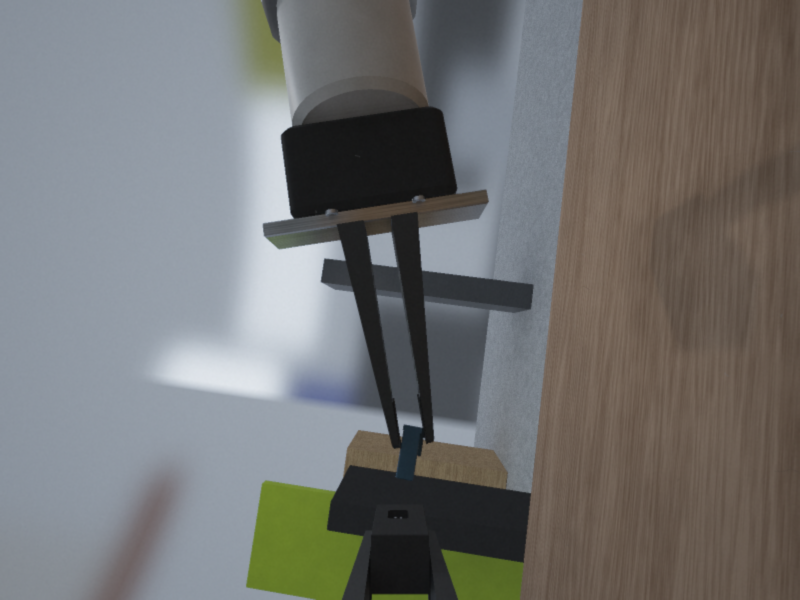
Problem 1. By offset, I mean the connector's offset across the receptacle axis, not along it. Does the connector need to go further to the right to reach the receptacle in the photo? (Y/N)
N

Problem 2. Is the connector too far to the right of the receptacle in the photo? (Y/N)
Y

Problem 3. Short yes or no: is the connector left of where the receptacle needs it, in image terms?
No

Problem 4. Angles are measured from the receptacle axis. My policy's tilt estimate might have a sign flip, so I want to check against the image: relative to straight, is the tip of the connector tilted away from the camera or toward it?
The tip is tilted toward the camera.

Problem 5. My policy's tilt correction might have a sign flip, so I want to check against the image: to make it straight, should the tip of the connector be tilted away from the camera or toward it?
The tip should be tilted away from the camera.

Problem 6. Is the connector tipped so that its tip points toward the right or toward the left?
Its tip points toward the left.

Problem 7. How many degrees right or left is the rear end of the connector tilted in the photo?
10° right.

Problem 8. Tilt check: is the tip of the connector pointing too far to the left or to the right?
left

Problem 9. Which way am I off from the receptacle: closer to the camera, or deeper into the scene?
Deeper into the scene.

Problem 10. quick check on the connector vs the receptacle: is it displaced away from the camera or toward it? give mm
away from the camera, 3.1 mm
